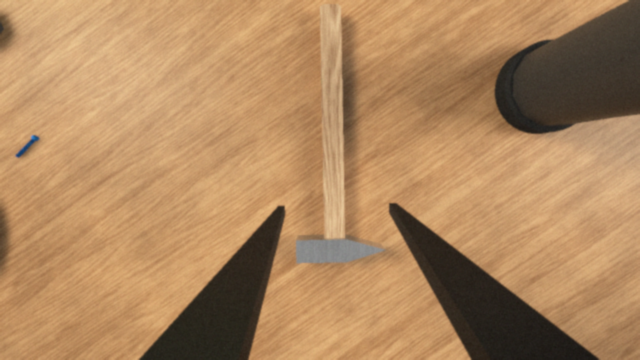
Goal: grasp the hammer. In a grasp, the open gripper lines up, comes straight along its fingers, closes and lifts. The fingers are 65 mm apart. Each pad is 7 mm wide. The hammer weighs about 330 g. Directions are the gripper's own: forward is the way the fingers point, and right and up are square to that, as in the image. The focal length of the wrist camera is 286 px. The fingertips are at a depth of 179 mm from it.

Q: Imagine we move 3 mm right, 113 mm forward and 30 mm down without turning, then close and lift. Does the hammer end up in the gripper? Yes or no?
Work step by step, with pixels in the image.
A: Open fingertips: [301, 192] and [364, 190]
Their height above the table: 7 mm
Way in: clear.
The fingers overlap it by 12 mm from their tips.
Width at the pads: 20 mm
Once gripped, the pads press on it head-on.
Weight: about 330 g
Center of mass: [331, 230]
The pads can hold that.
Answer: Yes

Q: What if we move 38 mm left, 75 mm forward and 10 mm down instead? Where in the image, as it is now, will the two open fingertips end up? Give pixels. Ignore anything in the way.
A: [252, 187] and [325, 185]

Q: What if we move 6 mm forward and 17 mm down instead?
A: [287, 229] and [385, 227]

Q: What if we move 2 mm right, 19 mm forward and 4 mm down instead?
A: [291, 204] and [385, 202]

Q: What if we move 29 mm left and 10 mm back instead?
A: [233, 217] and [343, 214]

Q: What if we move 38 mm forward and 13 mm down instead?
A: [291, 204] and [376, 202]

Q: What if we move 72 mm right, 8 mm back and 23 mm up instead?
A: [406, 176] and [520, 173]

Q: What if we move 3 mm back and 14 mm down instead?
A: [286, 231] and [388, 229]

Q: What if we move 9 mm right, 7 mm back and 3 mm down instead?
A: [299, 217] and [406, 215]
